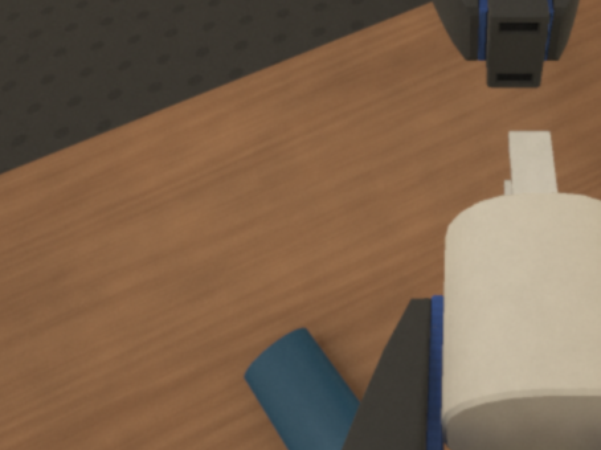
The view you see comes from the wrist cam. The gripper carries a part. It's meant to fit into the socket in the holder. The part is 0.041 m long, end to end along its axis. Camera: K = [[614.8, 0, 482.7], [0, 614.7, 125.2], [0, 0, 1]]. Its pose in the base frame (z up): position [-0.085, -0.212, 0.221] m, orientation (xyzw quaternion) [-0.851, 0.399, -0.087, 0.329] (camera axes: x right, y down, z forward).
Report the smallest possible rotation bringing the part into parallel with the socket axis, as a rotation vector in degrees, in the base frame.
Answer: [0, 0, 0]
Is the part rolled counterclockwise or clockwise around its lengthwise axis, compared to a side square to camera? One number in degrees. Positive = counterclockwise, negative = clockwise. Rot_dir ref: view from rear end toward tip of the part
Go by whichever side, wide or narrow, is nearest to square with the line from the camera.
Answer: -7.6
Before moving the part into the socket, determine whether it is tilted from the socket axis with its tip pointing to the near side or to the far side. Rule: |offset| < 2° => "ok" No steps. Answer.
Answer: ok
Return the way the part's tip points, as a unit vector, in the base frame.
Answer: [0.72, 0.69, -0.03]
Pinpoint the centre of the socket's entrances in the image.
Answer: (516, 54)
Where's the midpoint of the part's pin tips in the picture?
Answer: (525, 158)
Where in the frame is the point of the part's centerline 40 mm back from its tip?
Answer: (548, 422)
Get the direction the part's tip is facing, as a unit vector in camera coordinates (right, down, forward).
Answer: [-0.02, -0.75, 0.66]
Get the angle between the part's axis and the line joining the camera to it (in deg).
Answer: 52.3°
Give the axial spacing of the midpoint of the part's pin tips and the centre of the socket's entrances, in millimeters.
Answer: 24.7 mm
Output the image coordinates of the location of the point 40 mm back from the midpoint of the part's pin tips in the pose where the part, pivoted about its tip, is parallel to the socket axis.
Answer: (548, 422)
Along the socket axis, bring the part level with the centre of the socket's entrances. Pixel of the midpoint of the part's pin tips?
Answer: (516, 54)
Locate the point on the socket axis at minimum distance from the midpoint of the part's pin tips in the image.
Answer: (525, 158)
